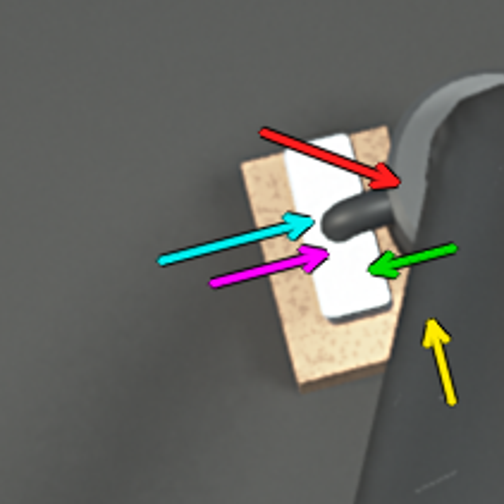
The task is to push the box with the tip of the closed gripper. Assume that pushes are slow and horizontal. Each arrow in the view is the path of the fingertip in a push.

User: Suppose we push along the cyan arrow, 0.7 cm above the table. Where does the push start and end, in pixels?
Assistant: From [161, 260] to [308, 221]

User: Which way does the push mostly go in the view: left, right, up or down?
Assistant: right

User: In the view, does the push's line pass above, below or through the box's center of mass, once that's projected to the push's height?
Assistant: Above it

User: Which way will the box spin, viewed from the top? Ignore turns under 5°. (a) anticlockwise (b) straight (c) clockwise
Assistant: c
